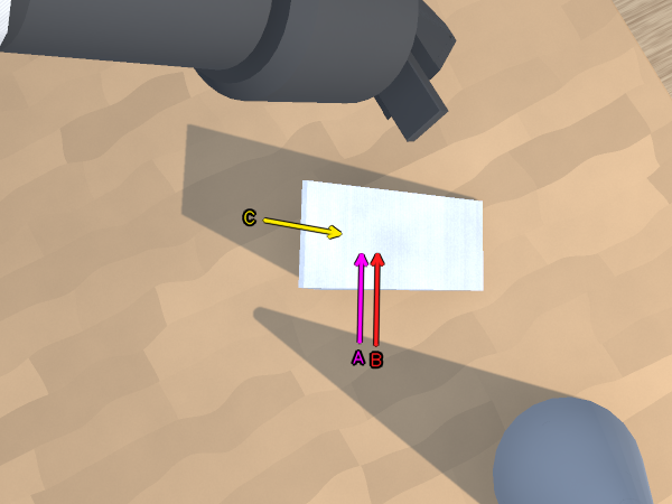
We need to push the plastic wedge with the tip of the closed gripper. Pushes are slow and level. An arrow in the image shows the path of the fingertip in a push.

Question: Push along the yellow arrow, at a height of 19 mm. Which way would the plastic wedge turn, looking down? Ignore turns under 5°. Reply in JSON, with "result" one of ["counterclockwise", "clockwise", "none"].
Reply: {"result": "none"}
